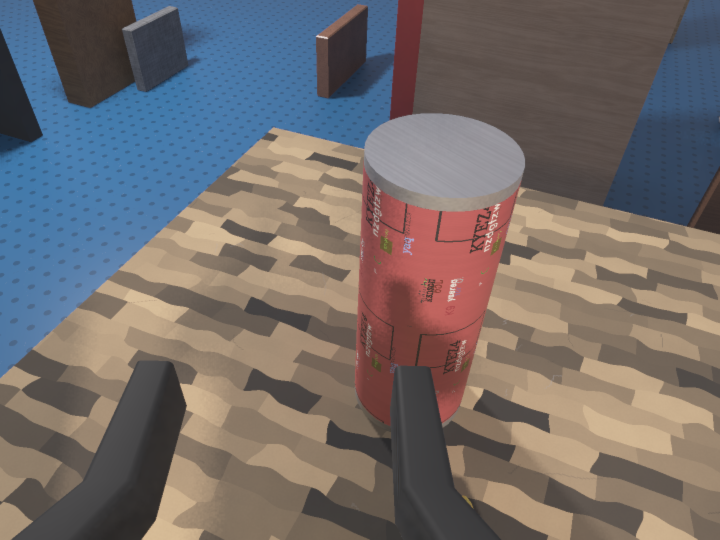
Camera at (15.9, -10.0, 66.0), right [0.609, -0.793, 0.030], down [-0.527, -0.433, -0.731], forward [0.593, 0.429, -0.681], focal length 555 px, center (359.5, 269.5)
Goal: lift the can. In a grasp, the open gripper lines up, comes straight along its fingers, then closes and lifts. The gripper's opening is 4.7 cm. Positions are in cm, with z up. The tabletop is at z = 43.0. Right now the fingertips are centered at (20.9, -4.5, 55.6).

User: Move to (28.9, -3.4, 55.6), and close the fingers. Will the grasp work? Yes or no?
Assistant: No
